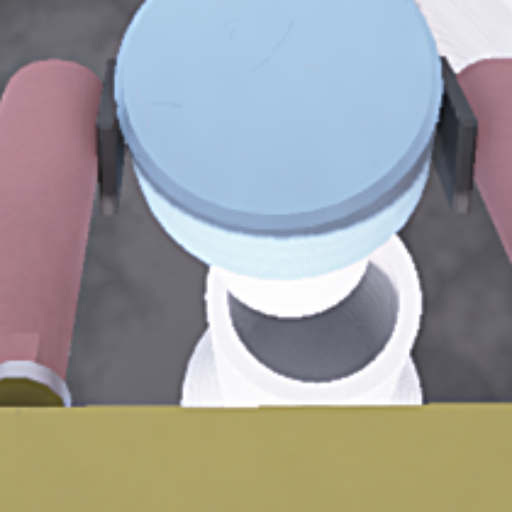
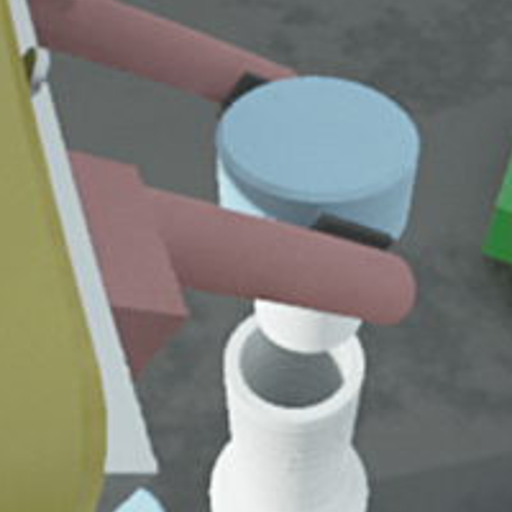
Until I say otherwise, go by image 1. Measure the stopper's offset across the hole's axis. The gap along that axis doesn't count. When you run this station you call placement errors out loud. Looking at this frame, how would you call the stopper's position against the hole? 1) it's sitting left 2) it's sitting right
1

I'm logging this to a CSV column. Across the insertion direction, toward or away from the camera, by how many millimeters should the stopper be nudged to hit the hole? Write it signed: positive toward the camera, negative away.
4

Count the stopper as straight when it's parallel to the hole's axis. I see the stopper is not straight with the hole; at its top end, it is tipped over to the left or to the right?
It is tipped to the left.
